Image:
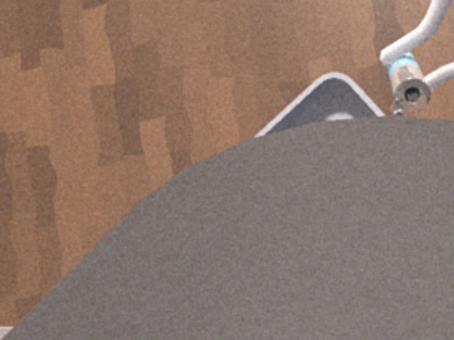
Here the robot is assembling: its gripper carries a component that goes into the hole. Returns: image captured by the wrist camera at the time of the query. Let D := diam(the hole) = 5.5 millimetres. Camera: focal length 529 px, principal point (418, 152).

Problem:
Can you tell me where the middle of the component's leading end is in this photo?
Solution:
(396, 101)
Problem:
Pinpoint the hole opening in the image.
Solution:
(412, 95)
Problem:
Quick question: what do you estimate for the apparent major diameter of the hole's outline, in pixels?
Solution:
17 px
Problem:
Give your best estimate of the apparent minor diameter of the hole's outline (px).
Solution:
16 px
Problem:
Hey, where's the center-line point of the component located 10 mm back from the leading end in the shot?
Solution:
(396, 110)
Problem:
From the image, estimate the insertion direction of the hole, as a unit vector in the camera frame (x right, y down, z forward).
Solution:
[-0.12, -0.39, 0.91]
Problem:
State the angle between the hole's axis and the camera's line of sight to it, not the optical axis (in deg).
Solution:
18.3°
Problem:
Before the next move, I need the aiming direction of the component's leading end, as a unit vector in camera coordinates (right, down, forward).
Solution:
[-0.04, -0.38, 0.93]
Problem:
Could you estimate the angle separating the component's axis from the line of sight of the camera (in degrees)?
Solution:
16.7°
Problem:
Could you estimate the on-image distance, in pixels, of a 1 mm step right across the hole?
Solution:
3.0
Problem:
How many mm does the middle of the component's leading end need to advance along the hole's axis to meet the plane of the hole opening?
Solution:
0.8 mm
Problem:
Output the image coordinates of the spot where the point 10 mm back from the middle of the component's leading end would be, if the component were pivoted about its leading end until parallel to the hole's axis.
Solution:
(399, 111)
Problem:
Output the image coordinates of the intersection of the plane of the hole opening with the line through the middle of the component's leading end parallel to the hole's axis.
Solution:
(396, 100)
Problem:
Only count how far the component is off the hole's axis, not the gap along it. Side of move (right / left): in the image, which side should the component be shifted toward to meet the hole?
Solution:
Right
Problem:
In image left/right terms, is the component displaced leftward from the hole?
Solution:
Yes
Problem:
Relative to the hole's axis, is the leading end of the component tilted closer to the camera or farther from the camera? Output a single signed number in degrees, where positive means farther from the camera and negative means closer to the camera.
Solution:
2.5
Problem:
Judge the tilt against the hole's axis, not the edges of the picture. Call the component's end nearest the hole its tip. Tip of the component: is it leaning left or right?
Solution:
Right.
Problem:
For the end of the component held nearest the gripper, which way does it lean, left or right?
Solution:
left
